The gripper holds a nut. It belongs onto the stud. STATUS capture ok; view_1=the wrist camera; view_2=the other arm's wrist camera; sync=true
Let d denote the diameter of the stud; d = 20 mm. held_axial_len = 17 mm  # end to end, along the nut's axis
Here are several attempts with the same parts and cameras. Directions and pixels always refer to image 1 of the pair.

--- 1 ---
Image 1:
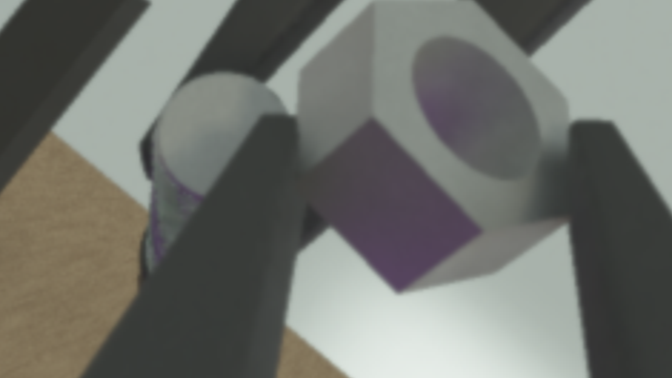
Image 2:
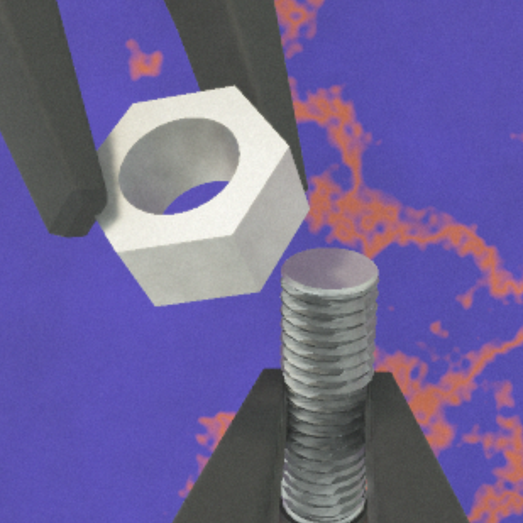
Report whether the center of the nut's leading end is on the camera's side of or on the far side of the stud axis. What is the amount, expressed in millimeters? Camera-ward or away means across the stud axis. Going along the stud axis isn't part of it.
camera's side, 1 mm

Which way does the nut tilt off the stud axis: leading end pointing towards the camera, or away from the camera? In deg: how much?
towards, 24°

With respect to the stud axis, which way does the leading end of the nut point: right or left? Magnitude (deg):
left, 21°

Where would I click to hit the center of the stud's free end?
(226, 135)

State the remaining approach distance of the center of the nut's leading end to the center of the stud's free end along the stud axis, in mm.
12 mm

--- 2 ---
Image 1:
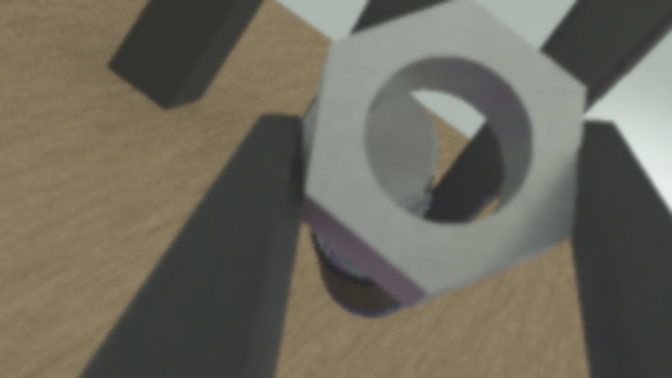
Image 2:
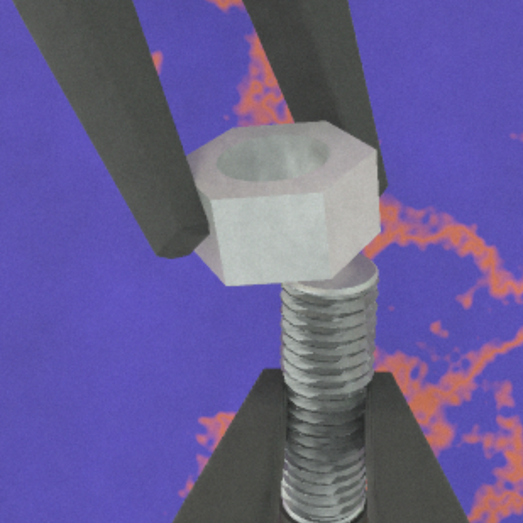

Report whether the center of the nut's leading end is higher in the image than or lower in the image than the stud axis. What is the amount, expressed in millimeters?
lower, 4 mm

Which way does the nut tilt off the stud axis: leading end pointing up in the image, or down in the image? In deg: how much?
up, 1°

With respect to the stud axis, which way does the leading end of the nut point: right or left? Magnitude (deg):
left, 7°

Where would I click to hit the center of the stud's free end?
(368, 145)

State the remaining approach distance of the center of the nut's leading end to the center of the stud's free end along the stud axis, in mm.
6 mm

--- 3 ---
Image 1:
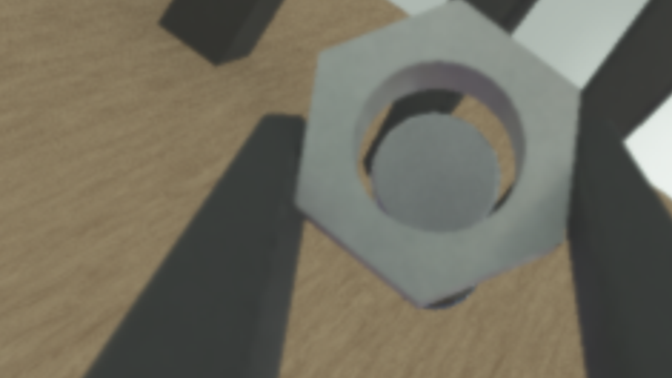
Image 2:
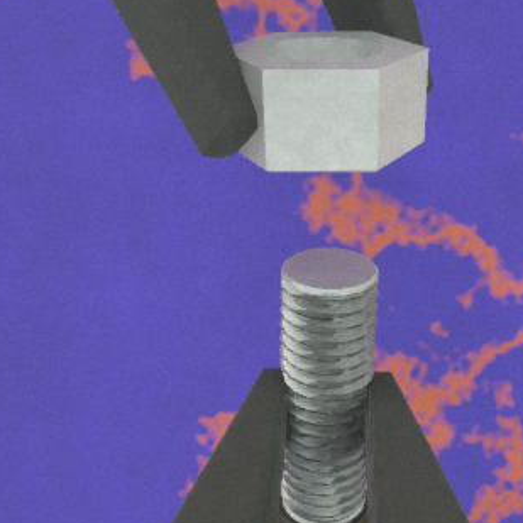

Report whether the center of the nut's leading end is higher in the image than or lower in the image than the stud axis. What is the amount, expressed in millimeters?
lower, 3 mm

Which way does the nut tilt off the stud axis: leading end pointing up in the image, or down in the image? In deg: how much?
up, 2°

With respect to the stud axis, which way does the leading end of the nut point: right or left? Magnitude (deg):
left, 1°

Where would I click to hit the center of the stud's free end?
(435, 175)

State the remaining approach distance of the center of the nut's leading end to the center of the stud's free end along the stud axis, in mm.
25 mm
